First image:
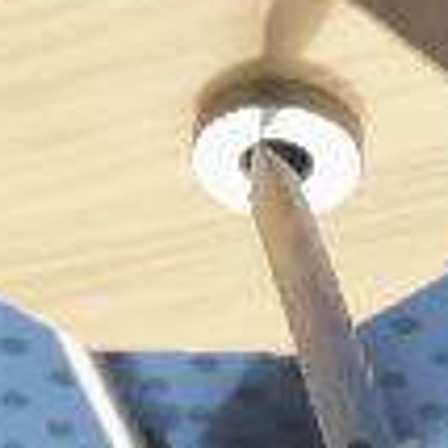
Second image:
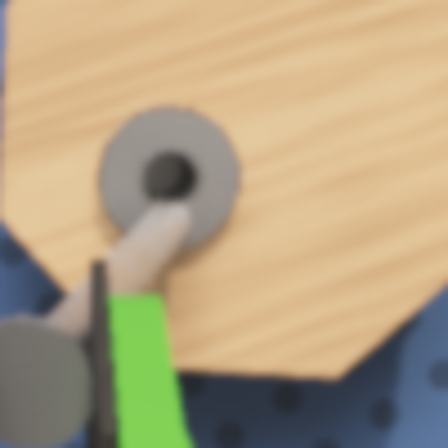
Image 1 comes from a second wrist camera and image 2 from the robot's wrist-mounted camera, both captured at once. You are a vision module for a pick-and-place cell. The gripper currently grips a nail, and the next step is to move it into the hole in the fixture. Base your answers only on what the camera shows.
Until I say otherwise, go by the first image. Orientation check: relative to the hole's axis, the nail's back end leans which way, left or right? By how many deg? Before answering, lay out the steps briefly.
Tip at (258, 142)
30 mm back along its center line: (322, 332)
If it were straight, that would be at (233, 376)
The difference has a component of 83.9 px right
At about 10.61 px/mm, that's 83.9 / 10.61 = 7.9 mm
Its back end leans asin(7.9 / 30) = 15° that way, so its tip points left
Final answer: right, 15°
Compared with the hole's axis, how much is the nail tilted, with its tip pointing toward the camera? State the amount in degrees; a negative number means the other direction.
-12
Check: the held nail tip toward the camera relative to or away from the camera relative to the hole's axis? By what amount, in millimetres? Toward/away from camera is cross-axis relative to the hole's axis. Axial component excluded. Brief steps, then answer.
Tip at (258, 142), hole at (276, 164)
Gap along the axis ≈ 0.3 mm
Pushed straight in, it lands at (258, 140)
Its miss has a component of 22.5 px toward the camera
Scale that way ≈ 6.11 px/mm
Offset = 22.5 / 6.11 = 3.7 mm
Final answer: toward, 3.7 mm
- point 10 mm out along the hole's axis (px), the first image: (269, 235)
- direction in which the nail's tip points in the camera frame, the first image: [-0.29, -0.52, 0.80]
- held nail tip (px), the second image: (182, 209)
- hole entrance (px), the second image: (170, 178)
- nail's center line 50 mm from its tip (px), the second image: (83, 321)
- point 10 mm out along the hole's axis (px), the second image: (176, 184)
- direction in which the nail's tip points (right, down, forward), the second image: [0.29, -0.33, 0.90]
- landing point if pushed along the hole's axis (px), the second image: (182, 208)
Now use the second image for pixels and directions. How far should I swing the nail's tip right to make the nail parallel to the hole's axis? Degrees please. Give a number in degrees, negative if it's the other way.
-17
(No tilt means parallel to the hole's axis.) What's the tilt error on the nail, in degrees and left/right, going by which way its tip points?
17° right
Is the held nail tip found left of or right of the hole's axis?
right
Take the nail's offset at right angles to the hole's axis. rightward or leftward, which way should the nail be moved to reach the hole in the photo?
leftward
